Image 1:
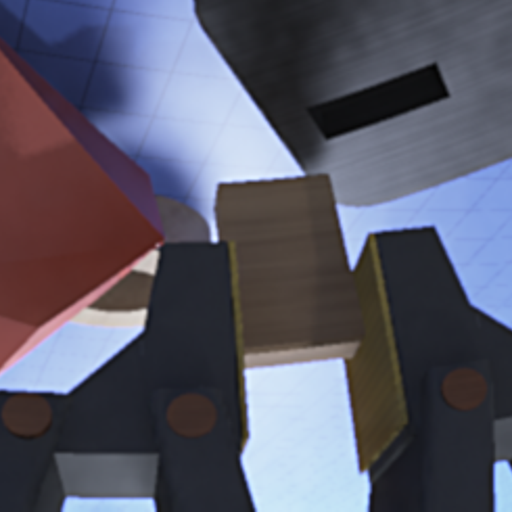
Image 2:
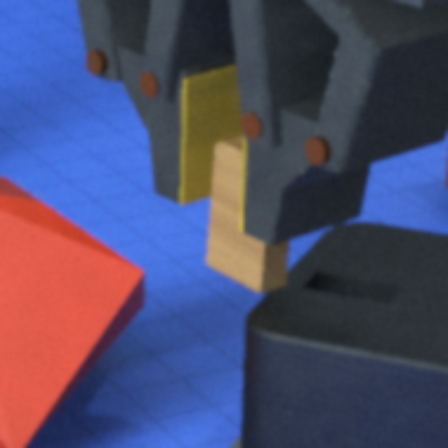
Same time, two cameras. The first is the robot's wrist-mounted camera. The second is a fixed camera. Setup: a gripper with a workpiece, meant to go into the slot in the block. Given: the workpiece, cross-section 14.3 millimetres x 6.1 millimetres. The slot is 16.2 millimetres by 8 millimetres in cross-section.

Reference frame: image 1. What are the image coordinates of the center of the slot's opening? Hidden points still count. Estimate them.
(379, 103)
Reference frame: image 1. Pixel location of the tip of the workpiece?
(270, 188)
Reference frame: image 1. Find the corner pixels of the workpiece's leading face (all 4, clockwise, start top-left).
(220, 182), (323, 173), (317, 193), (217, 202)
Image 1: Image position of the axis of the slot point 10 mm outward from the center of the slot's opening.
(396, 172)
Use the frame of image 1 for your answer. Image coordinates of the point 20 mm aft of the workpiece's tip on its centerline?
(294, 326)
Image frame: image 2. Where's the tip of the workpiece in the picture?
(245, 277)
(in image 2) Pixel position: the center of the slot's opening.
(352, 287)
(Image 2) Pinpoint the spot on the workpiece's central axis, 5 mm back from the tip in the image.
(247, 251)
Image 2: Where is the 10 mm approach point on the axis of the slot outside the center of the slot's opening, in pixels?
(355, 235)
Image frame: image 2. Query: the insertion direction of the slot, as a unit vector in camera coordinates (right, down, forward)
[0.02, 0.90, 0.44]
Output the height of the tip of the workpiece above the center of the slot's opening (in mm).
2 mm
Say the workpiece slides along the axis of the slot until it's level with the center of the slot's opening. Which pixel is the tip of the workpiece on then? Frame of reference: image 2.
(245, 287)
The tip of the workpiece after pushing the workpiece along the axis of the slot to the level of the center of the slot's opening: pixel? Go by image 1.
(268, 176)
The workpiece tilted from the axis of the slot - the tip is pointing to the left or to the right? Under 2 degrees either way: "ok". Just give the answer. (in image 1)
left
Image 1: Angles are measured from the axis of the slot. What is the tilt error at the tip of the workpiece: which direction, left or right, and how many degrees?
Left, 3°
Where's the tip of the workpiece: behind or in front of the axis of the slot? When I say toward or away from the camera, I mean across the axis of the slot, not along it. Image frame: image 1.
behind
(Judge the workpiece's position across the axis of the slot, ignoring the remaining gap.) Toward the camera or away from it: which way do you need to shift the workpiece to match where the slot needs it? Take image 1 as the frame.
Toward
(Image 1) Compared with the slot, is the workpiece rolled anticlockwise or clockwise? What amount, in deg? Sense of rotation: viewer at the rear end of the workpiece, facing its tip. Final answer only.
clockwise, 27 degrees
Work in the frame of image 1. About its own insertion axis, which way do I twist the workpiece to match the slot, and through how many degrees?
Counterclockwise, through 27 degrees.
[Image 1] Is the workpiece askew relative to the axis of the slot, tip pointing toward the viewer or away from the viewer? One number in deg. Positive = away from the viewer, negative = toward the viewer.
0
